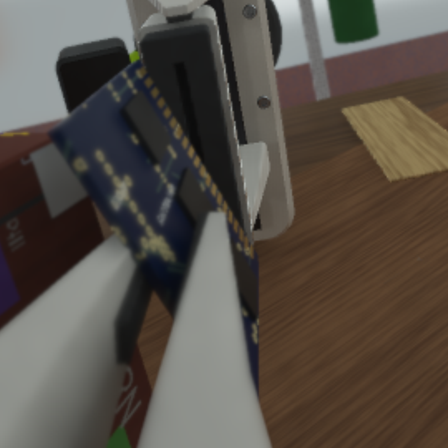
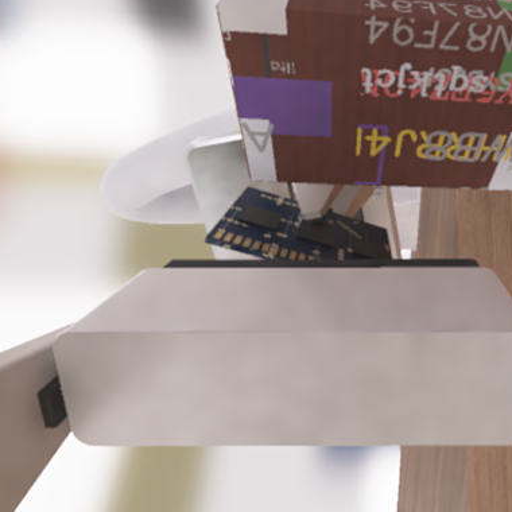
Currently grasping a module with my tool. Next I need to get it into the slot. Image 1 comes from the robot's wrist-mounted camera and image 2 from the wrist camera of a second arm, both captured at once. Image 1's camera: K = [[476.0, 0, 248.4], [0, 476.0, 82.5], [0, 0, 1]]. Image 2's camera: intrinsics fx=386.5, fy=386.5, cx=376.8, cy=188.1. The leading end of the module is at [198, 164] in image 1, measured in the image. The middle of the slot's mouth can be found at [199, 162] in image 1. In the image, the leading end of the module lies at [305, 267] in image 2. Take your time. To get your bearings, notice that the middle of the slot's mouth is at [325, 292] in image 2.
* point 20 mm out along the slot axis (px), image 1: [196, 216]
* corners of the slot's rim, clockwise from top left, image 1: [173, 64], [183, 62], [221, 248], [212, 249]
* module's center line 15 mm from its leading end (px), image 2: [312, 237]
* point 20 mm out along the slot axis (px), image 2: [336, 249]
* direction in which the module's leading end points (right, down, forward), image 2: [0.06, 0.32, -0.95]
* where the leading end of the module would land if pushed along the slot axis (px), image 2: [292, 298]
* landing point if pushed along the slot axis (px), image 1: [199, 135]
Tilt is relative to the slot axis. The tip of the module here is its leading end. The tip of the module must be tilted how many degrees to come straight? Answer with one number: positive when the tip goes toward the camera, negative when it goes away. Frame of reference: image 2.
+3°
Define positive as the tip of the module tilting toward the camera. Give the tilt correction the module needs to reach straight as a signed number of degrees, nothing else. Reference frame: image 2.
3
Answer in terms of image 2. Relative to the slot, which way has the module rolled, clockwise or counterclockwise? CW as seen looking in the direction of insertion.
counterclockwise
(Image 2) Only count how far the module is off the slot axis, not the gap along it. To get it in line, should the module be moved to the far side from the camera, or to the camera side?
To the camera side, 3.1 mm.
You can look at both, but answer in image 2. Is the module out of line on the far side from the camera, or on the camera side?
On the far side from the camera, 3.1 mm.
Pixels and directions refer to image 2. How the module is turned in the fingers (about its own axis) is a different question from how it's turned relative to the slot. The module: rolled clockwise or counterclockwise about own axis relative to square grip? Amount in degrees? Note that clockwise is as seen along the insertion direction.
counterclockwise, 29°
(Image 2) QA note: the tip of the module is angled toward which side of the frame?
Right
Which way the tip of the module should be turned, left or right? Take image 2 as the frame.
It should be turned to the left.
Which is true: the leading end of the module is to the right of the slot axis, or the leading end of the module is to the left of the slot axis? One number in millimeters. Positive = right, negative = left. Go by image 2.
-5.2
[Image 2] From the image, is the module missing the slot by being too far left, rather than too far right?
Yes
